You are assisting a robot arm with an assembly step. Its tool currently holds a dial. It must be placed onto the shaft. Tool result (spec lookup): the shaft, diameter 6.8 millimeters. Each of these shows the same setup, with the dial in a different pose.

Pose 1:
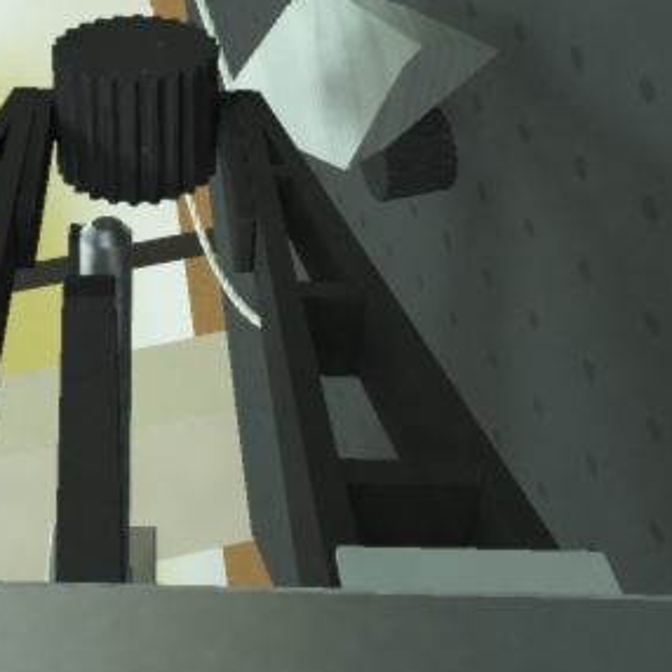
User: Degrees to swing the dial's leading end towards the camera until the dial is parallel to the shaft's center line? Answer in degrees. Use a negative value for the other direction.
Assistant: +2

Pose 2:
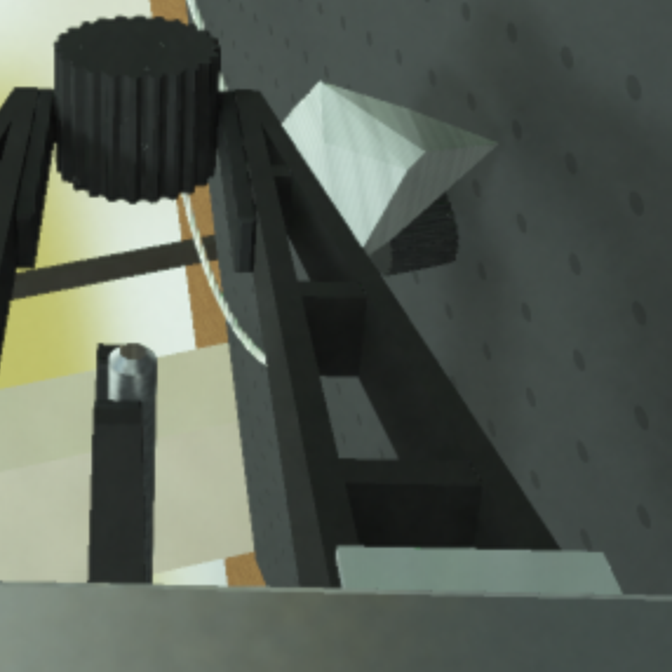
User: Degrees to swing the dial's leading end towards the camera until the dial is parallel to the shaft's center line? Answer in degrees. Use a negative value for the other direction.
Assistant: 0

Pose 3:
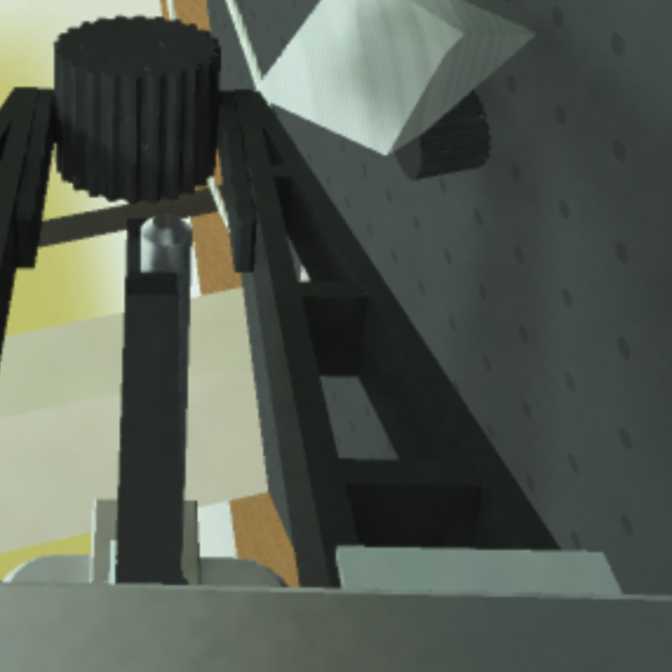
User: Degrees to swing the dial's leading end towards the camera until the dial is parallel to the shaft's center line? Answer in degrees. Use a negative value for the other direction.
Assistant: -2

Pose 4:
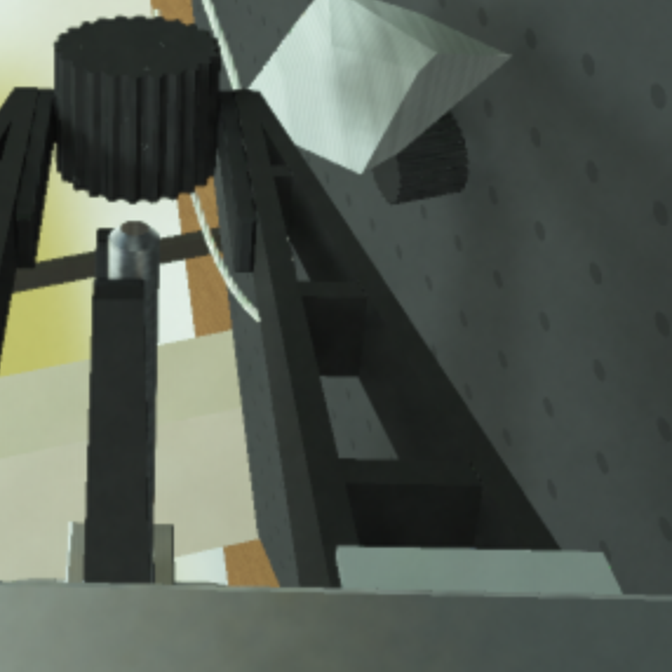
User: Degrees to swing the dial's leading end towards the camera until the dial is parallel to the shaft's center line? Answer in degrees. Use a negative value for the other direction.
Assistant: 0

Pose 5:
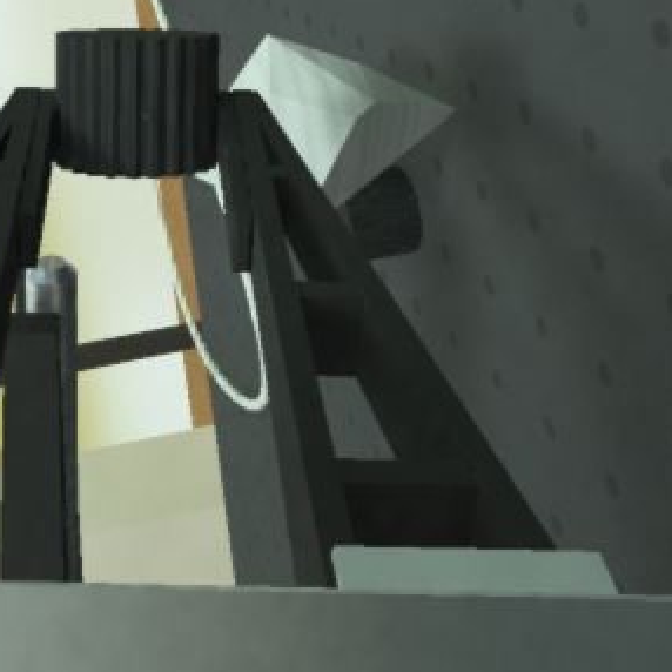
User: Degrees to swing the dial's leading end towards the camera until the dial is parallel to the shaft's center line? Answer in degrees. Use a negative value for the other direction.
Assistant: -13

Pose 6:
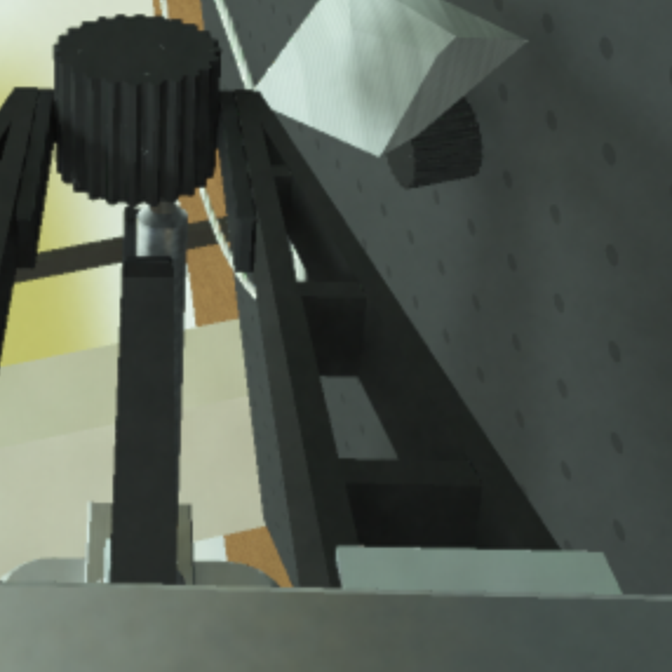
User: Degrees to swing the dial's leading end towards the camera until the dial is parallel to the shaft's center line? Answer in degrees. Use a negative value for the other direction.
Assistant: +3

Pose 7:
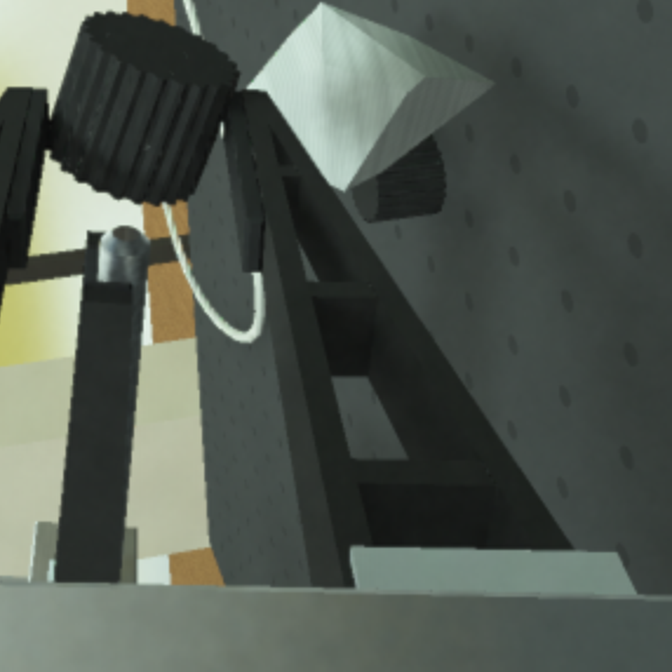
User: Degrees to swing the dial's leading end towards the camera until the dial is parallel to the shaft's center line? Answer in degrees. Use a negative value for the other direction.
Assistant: -1

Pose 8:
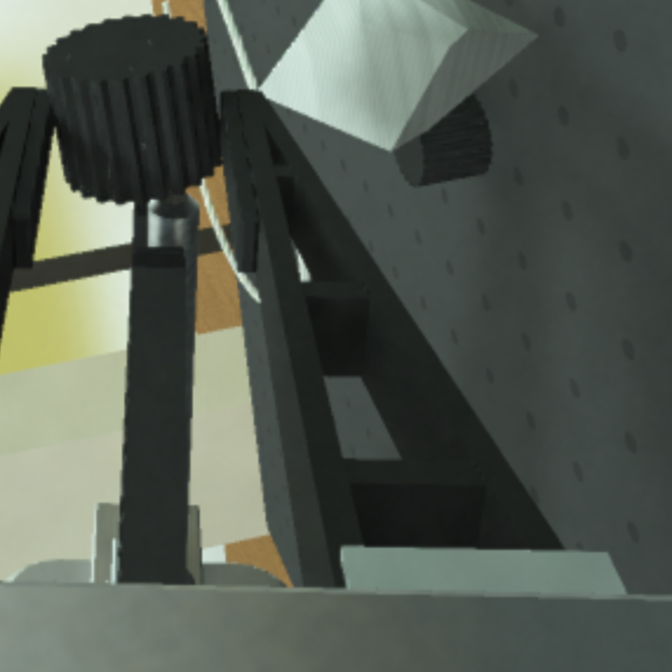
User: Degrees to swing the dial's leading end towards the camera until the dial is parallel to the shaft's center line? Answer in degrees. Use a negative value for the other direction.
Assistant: +1
